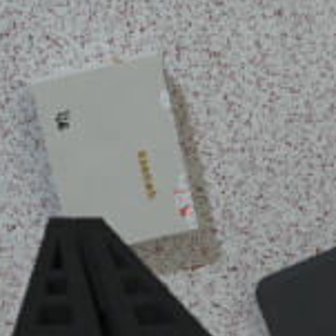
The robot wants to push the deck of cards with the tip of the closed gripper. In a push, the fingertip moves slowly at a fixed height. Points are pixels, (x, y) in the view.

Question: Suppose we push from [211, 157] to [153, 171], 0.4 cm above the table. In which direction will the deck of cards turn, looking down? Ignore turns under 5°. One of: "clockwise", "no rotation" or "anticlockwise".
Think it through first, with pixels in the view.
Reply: In the view, it goes mostly left.
The center of mass is at [112, 152].
The push's line passes below the center of mass.
Pushing left, below the center of mass, turns it clockwise.
Answer: clockwise
